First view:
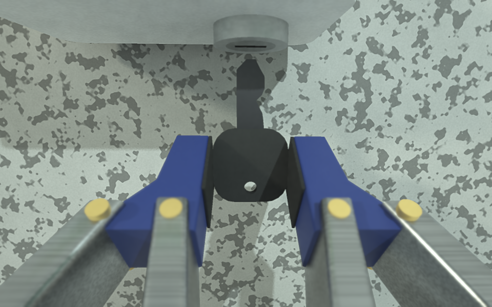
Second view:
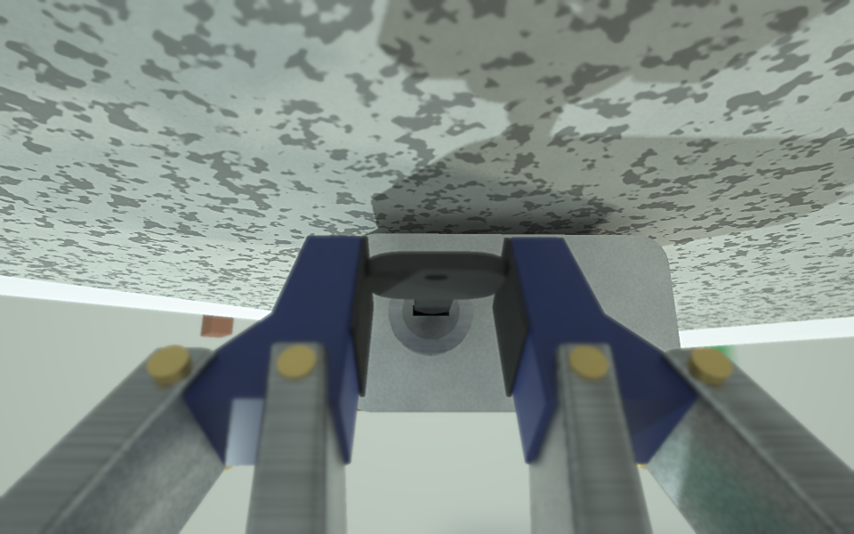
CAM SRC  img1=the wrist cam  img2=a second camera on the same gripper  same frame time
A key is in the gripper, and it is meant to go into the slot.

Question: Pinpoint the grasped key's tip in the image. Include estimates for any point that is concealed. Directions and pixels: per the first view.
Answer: (250, 59)

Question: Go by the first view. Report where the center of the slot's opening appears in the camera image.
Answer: (250, 46)

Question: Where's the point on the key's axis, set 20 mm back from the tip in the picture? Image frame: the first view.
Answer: (250, 128)

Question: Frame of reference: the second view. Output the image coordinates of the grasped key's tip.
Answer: (430, 309)

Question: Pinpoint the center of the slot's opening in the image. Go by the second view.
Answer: (430, 310)

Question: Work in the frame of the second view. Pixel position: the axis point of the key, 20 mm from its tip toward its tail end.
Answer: (433, 292)

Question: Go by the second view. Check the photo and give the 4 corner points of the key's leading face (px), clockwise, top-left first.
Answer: (425, 305), (436, 305), (436, 313), (425, 313)

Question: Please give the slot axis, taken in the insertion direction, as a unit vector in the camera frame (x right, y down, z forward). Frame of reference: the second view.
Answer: [-0.02, 0.26, 0.96]

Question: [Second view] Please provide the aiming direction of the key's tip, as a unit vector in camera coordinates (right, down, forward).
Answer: [-0.01, 0.26, 0.97]

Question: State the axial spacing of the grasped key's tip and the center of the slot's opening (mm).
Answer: 3.7

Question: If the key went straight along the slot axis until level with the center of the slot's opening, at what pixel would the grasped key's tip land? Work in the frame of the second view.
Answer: (430, 312)

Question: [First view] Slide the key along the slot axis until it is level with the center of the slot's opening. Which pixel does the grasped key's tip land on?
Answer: (251, 46)
